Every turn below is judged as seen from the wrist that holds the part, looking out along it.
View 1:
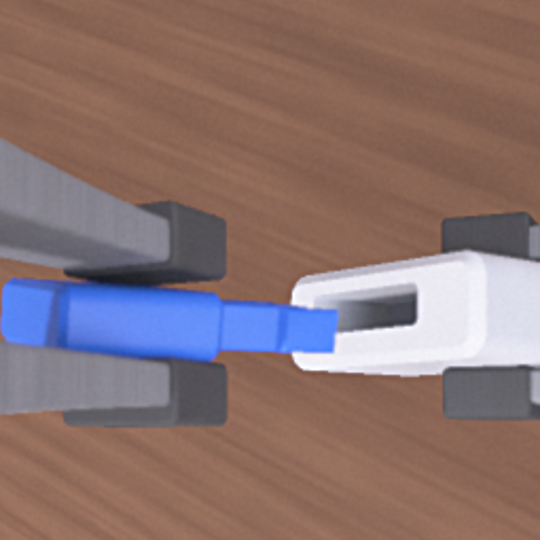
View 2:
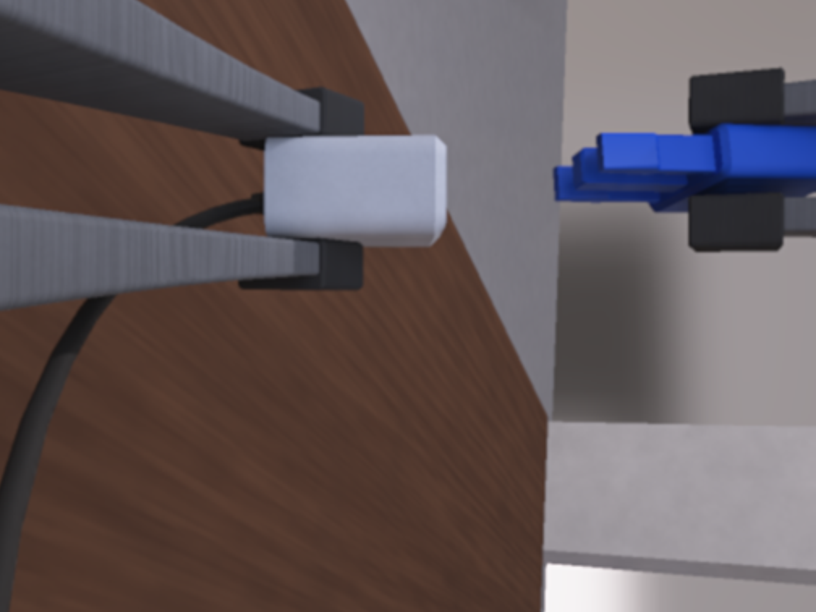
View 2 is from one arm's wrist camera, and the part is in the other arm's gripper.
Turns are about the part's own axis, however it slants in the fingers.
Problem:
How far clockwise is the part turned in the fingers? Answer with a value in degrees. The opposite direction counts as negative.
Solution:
+9.8
